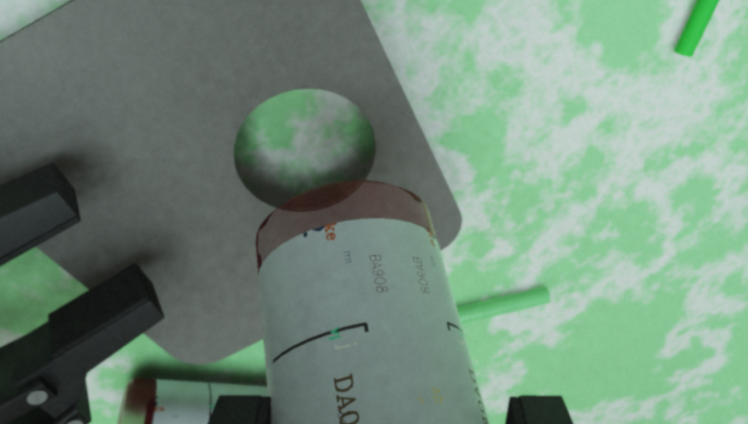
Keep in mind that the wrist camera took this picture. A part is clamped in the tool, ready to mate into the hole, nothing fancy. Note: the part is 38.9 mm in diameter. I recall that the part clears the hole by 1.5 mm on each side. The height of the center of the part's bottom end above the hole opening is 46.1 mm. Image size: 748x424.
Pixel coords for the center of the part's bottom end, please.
(343,227)
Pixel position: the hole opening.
(306,154)
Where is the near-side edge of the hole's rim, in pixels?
(290,91)
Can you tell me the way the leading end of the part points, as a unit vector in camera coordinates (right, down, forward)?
[-0.19, -0.82, 0.53]
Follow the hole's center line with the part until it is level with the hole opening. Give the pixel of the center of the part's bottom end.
(316,129)
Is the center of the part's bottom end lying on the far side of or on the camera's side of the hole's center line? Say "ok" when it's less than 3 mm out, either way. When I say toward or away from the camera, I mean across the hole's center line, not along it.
Camera's side
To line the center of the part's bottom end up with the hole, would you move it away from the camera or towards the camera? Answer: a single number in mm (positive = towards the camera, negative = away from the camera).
-8
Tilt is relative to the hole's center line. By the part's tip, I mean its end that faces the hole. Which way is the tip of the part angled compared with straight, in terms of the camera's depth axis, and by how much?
Toward the camera, 19°
